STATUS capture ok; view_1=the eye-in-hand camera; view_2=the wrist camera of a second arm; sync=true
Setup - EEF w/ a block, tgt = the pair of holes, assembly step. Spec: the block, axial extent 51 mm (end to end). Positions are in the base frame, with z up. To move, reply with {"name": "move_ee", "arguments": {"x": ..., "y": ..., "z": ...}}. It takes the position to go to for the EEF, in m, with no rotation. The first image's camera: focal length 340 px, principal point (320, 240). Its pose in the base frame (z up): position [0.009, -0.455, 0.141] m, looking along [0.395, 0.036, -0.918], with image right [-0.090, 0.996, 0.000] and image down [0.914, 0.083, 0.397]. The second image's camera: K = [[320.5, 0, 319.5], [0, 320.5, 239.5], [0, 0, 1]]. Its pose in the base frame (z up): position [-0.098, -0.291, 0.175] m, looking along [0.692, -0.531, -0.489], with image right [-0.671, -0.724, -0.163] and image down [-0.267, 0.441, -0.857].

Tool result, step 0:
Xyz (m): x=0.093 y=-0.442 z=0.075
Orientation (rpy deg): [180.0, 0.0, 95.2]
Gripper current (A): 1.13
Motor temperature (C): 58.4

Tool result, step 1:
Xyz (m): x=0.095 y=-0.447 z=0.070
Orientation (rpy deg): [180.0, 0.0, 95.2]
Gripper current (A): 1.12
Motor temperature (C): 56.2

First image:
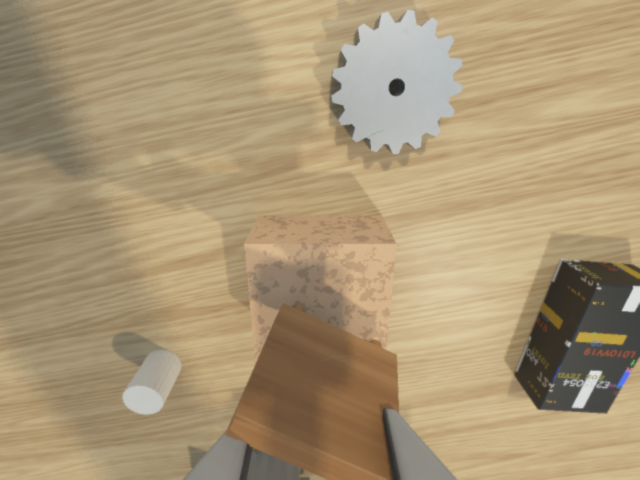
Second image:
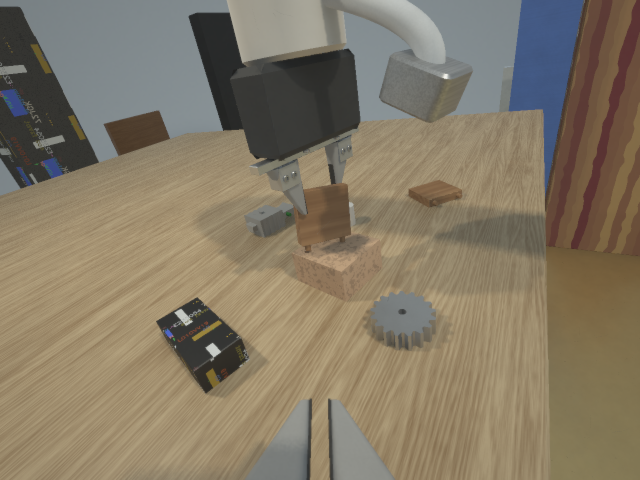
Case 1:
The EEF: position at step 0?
x=0.093 y=-0.442 z=0.075
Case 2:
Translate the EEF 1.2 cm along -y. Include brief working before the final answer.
Now at x=0.095 y=-0.447 z=0.070
Move by x=0.000 y=-0.012 z=0.000
x: 0.095 + 0.000 = 0.095
y: -0.447 - 0.012 = -0.459
z: 0.070 + 0.000 = 0.070
So: {"name": "move_ee", "arguments": {"x": 0.095, "y": -0.459, "z": 0.070}}
